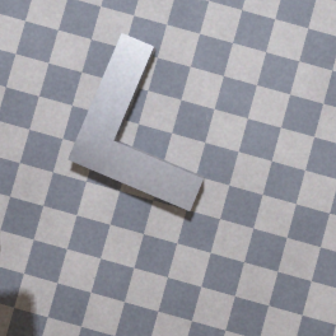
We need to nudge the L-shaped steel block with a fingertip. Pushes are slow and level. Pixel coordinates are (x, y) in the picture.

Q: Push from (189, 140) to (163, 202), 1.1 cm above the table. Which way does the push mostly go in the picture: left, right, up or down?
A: down

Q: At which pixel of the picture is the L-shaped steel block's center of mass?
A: (129, 132)

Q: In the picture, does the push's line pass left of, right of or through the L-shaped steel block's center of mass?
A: Right of it

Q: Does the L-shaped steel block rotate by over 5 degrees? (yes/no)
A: yes
